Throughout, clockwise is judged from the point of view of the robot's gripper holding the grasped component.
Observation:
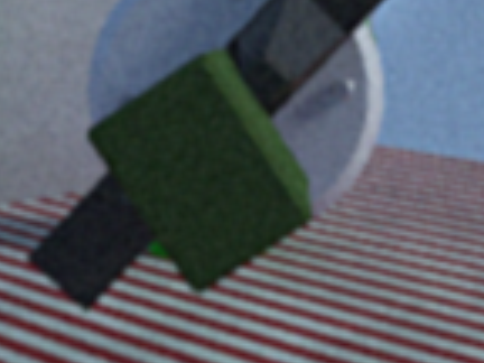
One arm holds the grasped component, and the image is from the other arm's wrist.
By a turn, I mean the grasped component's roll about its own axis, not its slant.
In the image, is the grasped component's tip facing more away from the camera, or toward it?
toward
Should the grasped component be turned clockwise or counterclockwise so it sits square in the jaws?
clockwise
